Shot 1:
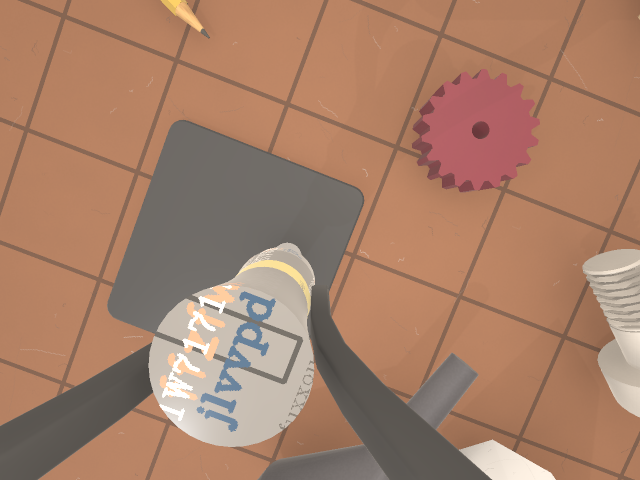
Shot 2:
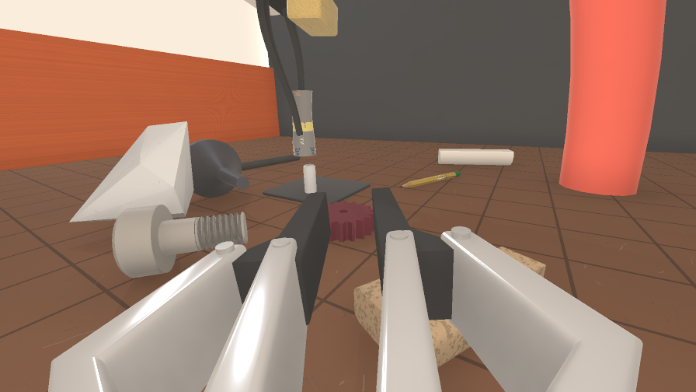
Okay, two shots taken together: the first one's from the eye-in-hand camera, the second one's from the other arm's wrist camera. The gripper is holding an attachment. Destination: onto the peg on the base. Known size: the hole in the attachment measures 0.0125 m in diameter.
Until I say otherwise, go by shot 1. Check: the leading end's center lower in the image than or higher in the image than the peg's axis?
lower

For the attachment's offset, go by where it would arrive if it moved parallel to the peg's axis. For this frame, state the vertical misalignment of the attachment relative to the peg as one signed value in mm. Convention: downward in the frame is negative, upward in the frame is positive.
-3.4 mm

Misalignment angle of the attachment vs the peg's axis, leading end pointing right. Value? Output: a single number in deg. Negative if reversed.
0

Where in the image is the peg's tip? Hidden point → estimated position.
(279, 266)

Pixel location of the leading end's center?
(279, 282)

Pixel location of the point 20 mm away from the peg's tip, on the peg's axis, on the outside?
(271, 277)

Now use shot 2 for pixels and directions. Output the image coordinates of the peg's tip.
(309, 164)

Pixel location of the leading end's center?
(304, 154)

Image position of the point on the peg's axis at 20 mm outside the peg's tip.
(307, 144)

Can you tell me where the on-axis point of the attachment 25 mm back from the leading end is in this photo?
(303, 129)

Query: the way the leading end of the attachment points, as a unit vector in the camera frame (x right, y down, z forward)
[0.02, 0.95, 0.30]

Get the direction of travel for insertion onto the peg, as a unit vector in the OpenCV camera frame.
[0.02, 0.95, 0.30]

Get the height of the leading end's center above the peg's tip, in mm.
10.1 mm

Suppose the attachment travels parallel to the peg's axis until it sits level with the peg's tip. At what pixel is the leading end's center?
(305, 164)

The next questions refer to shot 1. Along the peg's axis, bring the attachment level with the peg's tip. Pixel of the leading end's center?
(283, 276)
